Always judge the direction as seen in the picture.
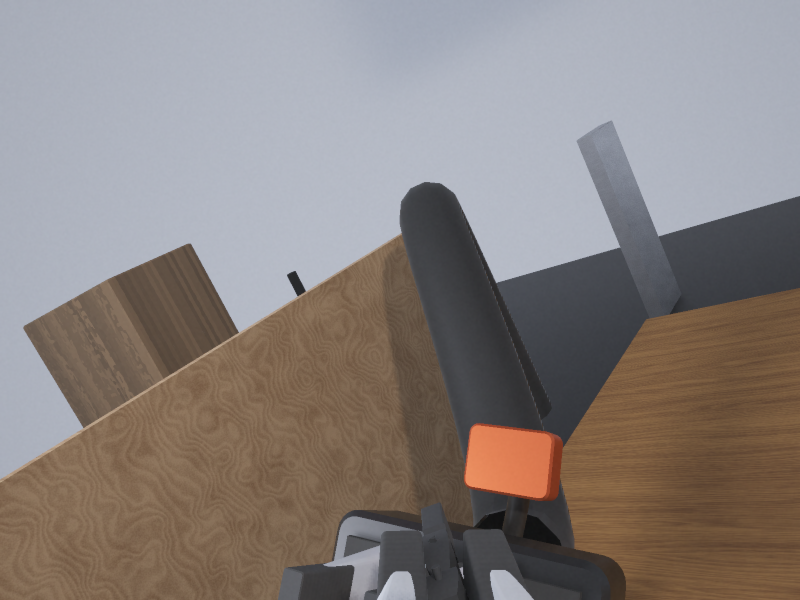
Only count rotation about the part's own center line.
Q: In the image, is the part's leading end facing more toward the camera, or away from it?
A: away
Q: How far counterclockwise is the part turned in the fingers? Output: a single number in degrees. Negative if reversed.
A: 19
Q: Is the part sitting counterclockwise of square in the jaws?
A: yes
